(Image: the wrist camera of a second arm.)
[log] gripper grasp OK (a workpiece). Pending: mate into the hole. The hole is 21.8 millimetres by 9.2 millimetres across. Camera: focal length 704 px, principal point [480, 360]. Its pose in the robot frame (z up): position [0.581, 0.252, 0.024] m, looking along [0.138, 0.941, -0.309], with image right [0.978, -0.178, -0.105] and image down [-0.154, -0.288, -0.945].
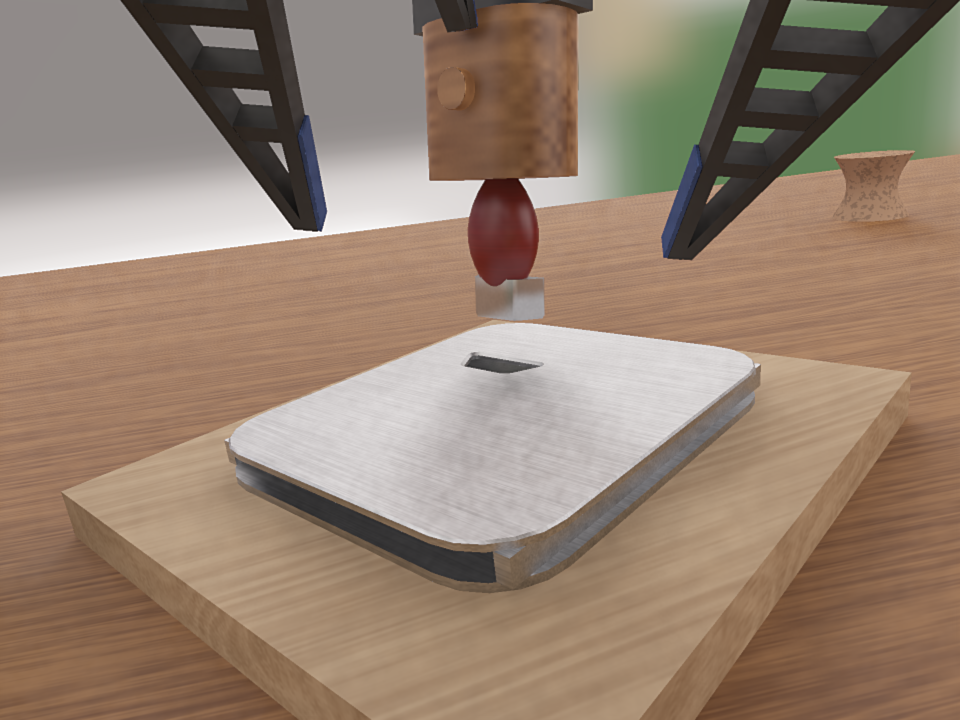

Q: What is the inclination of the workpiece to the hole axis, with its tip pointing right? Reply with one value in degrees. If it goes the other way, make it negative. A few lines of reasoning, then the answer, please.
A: Tip at [504, 316]
50 mm back along its center line: [499, 102]
If it were straight, that would be at [483, 101]
The difference has a component of 16.9 px right
At about 4.4 px/mm, that's 16.9 / 4.4 = 3.8 mm
Its upper end leans asin(3.8 / 50) = 4° that way, so its tip points left
Final answer: -4

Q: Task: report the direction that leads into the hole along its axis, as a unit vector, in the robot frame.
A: [0.00, 0.00, -1.00]

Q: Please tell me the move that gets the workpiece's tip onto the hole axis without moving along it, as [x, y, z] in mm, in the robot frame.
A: [-4.3, -6.3, 0.0]

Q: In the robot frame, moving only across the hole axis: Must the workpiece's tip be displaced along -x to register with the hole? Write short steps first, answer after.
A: Move right ≈ -3.1 mm, along [0.98, -0.18, 0.00]
Move farther from the camera ≈ -6.9 mm, along [0.18, 0.98, 0.00]
x: -3.1 × 0.98 + -6.9 × 0.18 = -4.3 mm
Final answer: Yes

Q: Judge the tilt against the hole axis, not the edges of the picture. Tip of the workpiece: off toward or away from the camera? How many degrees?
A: Toward, 5°

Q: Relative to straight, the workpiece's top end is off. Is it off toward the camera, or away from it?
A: away

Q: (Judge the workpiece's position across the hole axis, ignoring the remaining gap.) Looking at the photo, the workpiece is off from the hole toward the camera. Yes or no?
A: No

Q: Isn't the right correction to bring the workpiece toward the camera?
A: Yes

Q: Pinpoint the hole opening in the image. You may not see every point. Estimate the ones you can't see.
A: [496, 363]

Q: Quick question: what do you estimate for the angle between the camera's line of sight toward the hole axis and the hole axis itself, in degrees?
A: 72

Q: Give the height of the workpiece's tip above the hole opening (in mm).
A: 9.6

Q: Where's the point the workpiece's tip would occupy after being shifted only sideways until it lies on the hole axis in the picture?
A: [492, 325]

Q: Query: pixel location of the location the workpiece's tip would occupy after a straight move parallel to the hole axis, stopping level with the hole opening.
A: [507, 353]

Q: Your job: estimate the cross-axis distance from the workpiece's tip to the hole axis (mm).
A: 7.6
